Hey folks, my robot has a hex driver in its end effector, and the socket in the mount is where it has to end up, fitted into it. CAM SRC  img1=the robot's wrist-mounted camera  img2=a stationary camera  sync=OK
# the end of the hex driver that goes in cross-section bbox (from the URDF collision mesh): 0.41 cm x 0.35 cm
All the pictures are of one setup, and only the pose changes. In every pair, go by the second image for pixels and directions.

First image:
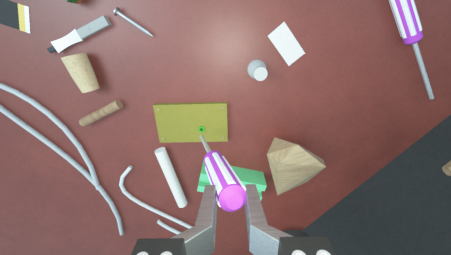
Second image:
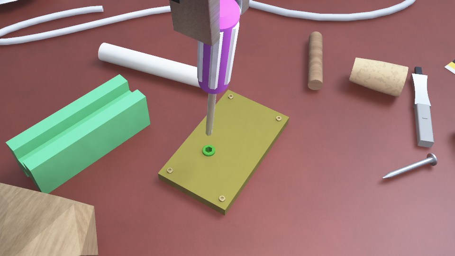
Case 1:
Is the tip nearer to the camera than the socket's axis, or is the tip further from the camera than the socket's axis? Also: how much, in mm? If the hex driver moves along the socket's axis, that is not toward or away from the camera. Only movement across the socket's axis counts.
Nearer, 3 mm

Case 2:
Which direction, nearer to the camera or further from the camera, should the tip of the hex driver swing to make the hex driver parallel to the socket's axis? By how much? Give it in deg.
Nearer, 19°
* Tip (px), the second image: (208, 133)
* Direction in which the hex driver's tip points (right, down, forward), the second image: [-0.07, 0.34, 0.94]

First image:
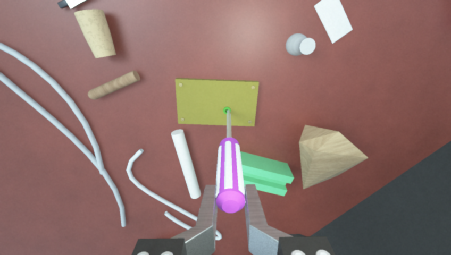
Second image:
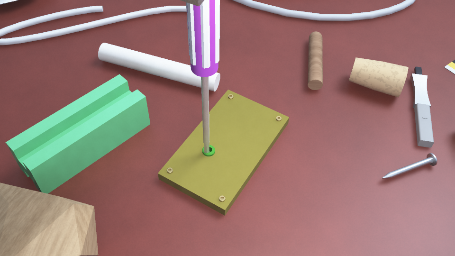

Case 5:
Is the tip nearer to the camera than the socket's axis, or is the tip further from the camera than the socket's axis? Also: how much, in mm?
Nearer, 1 mm

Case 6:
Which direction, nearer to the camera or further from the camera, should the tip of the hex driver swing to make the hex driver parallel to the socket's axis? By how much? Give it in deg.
0°
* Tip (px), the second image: (206, 151)
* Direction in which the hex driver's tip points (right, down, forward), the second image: [-0.02, 0.63, 0.78]

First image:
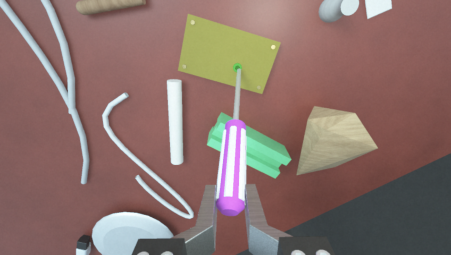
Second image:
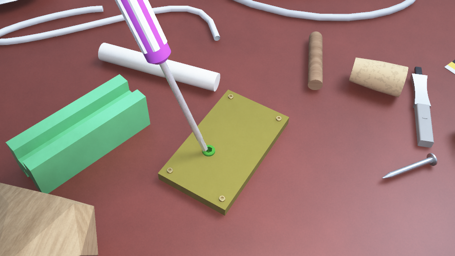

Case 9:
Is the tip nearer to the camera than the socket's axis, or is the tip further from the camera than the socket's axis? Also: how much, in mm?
Nearer, 1 mm

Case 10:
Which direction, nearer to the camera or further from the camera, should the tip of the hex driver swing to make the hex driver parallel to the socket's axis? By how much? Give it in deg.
Further, 11°
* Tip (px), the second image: (205, 149)
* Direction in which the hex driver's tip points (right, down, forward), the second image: [0.31, 0.72, 0.62]
